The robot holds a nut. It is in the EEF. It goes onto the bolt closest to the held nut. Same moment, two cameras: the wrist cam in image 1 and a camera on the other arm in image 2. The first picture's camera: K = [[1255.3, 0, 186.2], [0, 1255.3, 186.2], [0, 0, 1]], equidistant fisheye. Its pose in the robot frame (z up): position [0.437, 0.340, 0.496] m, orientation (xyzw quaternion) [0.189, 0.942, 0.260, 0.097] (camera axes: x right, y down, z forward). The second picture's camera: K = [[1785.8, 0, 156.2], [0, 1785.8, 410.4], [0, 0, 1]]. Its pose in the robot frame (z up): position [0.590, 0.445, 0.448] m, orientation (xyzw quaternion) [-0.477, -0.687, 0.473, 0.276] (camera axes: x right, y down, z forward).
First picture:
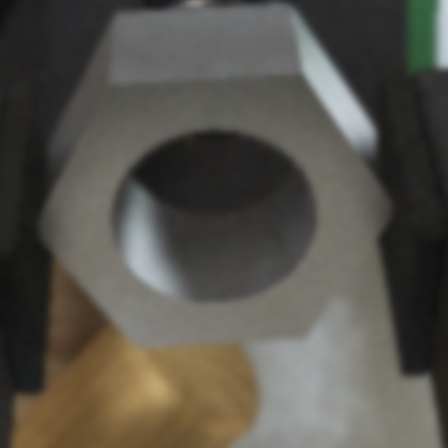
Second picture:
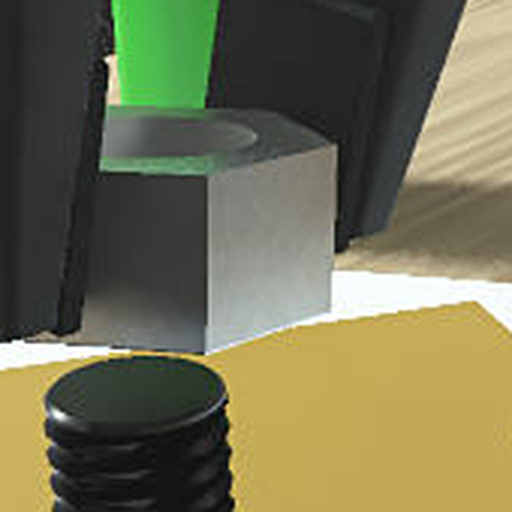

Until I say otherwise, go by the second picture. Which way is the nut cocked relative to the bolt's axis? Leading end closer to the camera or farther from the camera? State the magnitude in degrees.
3° closer
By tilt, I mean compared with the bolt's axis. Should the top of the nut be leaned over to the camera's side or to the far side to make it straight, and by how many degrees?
To the camera's side, 3 degrees.
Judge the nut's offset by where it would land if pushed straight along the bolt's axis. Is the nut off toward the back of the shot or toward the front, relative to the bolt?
Toward the front
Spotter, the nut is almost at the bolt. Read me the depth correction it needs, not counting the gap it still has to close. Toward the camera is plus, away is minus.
-1 mm
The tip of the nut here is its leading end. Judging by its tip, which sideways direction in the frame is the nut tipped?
Left
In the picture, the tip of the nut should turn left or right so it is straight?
right
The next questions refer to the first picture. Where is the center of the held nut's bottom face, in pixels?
(210, 137)
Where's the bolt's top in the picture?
(209, 74)
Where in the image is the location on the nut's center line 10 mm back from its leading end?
(213, 196)
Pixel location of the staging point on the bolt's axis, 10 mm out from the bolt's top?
(201, 125)
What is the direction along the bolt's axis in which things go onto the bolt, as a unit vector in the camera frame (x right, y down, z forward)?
[0.08, -0.53, 0.85]
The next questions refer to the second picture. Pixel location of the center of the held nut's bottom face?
(151, 302)
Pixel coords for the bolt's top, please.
(134, 387)
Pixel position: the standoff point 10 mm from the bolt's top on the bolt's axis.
(124, 275)
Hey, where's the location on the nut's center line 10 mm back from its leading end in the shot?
(150, 181)
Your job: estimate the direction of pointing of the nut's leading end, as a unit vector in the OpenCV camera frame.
[0.01, 0.94, 0.34]
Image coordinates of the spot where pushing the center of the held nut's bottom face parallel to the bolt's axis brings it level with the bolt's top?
(158, 391)
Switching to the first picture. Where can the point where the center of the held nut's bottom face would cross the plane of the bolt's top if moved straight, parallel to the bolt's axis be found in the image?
(216, 96)
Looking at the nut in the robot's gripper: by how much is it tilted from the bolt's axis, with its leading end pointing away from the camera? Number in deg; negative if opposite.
1
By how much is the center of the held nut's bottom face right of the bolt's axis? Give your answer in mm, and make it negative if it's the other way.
1
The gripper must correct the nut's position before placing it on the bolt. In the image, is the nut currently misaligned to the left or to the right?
To the right
